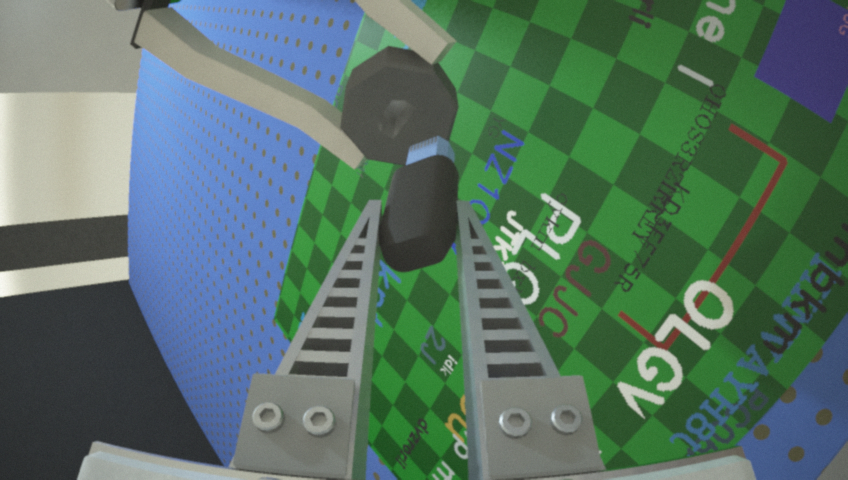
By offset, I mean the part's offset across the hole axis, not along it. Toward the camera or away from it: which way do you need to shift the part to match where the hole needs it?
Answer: Toward
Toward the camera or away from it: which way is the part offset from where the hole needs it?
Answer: Away
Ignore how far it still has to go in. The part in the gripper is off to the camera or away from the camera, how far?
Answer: Away from the camera, 3.5 mm.
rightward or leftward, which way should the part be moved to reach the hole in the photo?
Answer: leftward
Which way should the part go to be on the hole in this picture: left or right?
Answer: left
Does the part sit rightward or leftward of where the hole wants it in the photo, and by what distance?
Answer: Rightward, 11.4 mm
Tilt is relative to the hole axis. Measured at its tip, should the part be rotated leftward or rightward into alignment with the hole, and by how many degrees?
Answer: Leftward, 5°
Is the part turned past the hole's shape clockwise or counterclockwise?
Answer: clockwise
